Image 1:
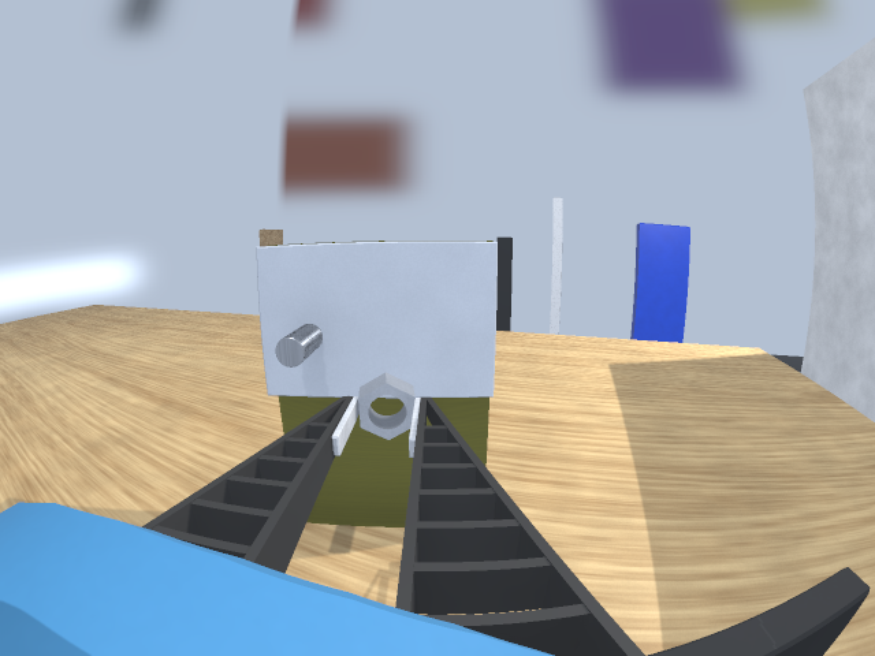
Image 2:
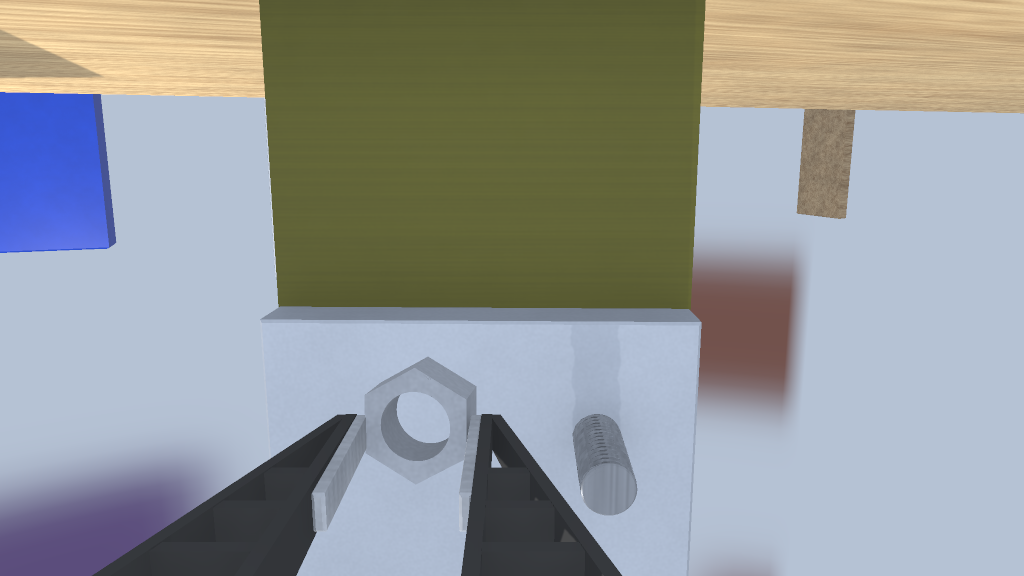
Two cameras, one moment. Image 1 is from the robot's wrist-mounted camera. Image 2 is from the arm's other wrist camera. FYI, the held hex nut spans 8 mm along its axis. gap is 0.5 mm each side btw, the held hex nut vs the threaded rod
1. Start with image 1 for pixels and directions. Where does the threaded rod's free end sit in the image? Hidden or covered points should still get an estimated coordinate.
(289, 352)
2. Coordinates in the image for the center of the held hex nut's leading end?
(386, 399)
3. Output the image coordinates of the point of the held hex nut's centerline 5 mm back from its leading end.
(387, 407)
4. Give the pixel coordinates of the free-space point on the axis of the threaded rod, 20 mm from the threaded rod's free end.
(265, 371)
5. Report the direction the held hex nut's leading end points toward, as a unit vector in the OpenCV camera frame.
[-0.13, -0.27, 0.95]
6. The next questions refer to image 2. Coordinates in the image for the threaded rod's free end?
(609, 490)
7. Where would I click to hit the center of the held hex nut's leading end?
(428, 411)
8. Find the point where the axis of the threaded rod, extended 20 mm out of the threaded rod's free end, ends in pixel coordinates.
(624, 555)
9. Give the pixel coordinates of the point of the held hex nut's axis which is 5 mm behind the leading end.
(421, 420)
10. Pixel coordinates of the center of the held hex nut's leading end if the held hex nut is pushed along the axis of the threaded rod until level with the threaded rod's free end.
(429, 408)
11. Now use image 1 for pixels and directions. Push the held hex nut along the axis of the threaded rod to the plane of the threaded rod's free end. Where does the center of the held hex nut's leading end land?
(387, 398)
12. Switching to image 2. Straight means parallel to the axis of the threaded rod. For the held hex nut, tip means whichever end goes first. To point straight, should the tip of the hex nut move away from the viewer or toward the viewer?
toward
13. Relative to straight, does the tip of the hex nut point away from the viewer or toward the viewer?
away
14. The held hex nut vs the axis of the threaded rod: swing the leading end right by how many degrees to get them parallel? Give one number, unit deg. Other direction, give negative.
-6
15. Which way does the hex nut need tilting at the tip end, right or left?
Left
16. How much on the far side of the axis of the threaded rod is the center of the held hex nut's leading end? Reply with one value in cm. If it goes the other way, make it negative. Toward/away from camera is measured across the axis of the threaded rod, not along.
-1.3
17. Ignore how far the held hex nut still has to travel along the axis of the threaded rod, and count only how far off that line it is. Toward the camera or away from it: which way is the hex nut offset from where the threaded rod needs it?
Toward
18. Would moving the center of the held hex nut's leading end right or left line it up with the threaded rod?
Right
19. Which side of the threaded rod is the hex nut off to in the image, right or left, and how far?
Left, 31 mm
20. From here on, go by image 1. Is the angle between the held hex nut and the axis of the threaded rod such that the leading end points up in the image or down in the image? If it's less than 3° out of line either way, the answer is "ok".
Up
